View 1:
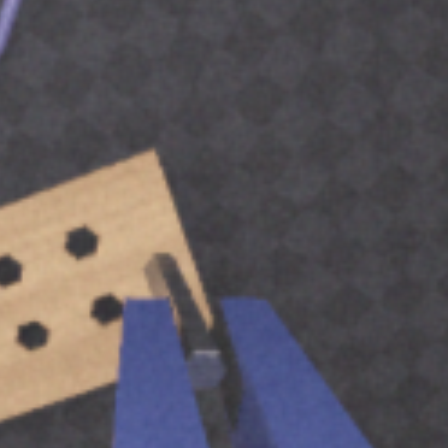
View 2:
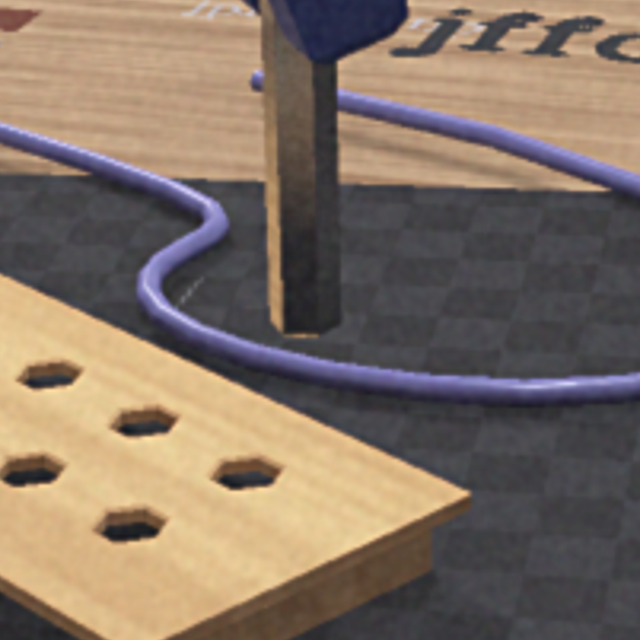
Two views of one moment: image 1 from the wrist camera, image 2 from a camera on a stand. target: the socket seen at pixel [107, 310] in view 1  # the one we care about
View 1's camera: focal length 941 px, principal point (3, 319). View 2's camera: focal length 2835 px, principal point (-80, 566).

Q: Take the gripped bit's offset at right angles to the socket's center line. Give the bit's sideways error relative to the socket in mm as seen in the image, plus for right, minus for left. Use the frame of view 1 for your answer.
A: +12.1 mm

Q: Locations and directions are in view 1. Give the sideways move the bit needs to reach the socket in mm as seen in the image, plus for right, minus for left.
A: -12.1 mm

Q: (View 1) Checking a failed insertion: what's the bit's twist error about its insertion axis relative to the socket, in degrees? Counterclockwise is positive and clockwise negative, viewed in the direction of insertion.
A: -22°

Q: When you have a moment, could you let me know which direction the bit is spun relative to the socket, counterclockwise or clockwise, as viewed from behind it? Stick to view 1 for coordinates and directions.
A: Clockwise

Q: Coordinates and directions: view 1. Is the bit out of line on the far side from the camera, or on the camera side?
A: On the camera side, 13.3 mm.

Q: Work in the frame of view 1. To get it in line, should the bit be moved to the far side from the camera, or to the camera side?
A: To the far side from the camera, 13.3 mm.
